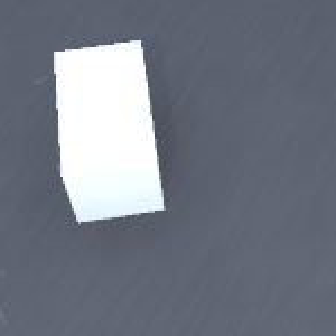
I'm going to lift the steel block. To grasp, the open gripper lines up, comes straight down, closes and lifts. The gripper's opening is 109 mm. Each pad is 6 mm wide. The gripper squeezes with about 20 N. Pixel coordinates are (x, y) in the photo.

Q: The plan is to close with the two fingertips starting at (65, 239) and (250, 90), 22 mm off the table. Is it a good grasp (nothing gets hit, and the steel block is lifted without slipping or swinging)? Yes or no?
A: No
